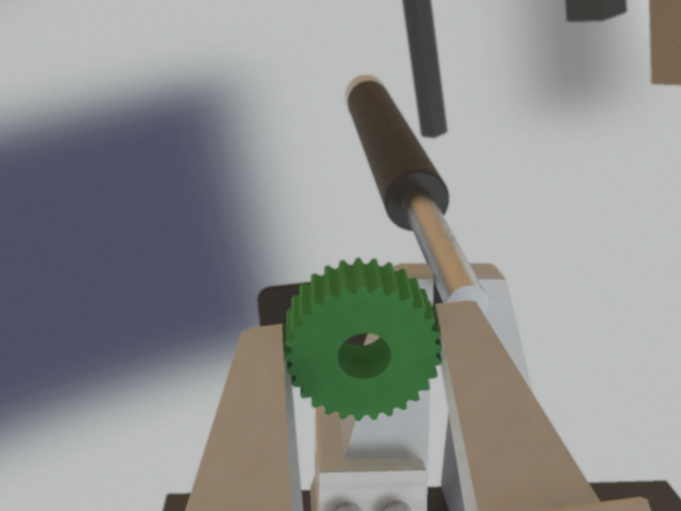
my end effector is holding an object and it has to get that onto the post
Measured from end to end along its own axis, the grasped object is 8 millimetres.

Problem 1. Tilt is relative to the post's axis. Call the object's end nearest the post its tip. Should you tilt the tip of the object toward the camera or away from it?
away
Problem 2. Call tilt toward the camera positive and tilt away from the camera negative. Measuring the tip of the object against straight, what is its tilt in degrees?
+1.6°
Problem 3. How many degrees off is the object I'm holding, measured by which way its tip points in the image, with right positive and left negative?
2.4°
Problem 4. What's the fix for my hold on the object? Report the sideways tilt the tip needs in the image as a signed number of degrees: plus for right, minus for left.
-2.4°
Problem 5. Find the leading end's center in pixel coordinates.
(360, 324)
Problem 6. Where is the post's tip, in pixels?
(467, 305)
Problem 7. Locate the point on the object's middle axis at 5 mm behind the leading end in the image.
(362, 342)
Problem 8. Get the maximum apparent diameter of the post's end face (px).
43 px
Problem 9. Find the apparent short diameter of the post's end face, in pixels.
37 px
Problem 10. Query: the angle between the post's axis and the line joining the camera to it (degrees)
30.0 deg
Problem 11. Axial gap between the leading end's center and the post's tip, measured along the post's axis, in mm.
2 mm
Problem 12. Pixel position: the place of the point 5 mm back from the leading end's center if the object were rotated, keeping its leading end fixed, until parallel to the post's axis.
(363, 341)
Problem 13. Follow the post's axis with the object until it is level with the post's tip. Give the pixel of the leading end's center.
(358, 316)
